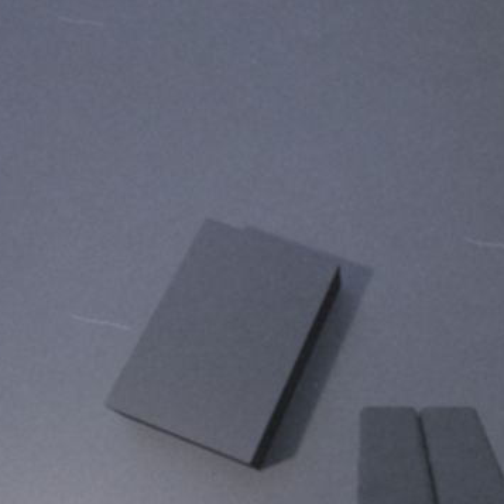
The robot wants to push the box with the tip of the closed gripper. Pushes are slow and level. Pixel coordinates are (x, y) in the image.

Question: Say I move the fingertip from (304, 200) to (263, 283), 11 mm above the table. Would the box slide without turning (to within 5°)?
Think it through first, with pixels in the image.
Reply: In the image, it goes mostly down.
The center of mass is at (232, 340).
The push's line passes through the center of mass.
Pushing down, through the center of mass, slides it with almost no turn.
Answer: Yes
